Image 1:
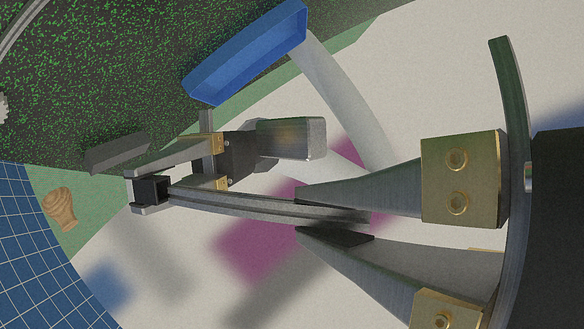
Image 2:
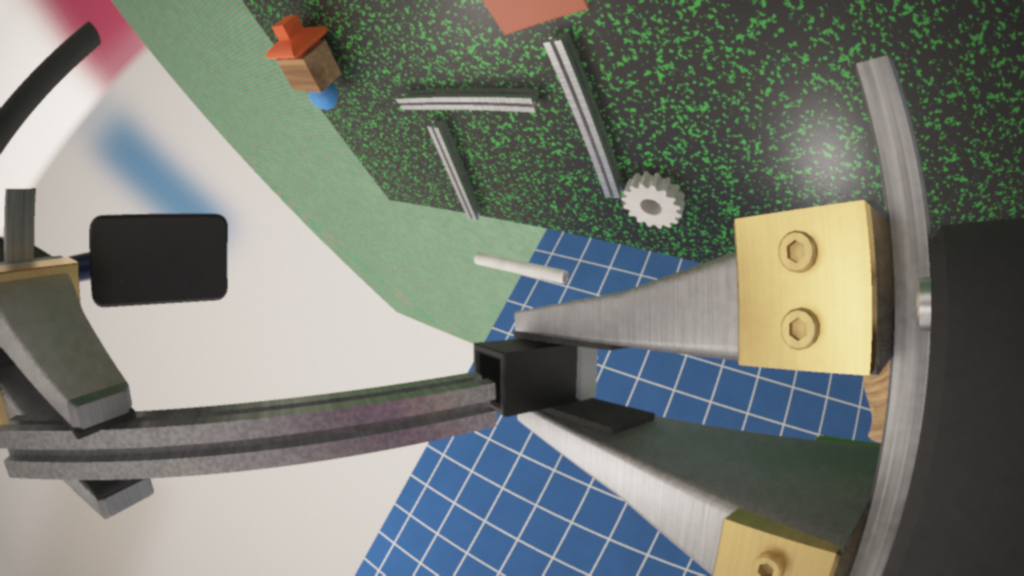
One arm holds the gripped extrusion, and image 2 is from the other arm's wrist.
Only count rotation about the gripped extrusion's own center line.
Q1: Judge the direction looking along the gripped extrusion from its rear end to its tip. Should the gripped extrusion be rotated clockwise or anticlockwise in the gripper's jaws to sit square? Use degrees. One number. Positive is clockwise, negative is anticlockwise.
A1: +8.1
